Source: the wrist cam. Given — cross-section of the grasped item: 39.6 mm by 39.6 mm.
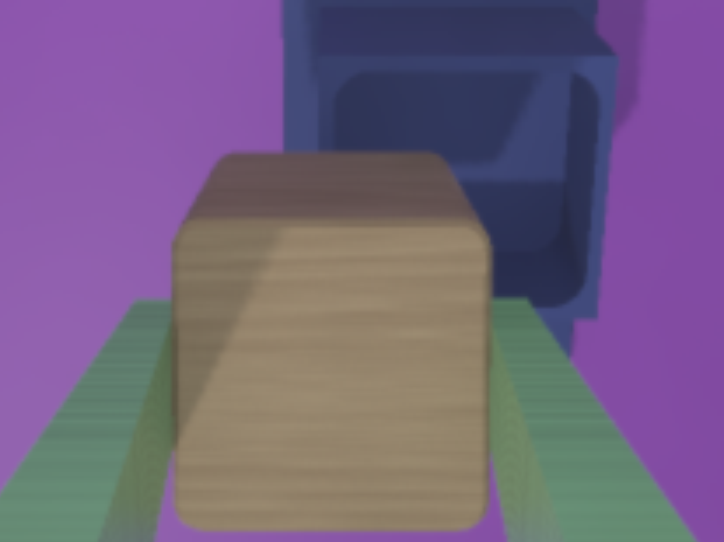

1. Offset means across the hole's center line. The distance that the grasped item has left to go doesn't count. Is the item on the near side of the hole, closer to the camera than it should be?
No
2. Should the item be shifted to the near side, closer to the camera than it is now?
Yes
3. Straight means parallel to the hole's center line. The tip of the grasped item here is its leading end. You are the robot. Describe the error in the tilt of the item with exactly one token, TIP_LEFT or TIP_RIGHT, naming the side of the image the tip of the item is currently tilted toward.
TIP_LEFT
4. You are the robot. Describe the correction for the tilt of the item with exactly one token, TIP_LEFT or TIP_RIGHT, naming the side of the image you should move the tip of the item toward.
TIP_RIGHT
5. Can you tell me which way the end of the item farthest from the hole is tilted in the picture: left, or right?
Right
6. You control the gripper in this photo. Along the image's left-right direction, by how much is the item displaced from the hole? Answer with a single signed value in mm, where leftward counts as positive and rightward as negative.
+23.9 mm
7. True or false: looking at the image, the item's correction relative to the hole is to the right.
True
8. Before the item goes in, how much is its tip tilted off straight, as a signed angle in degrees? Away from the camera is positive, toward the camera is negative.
+13°
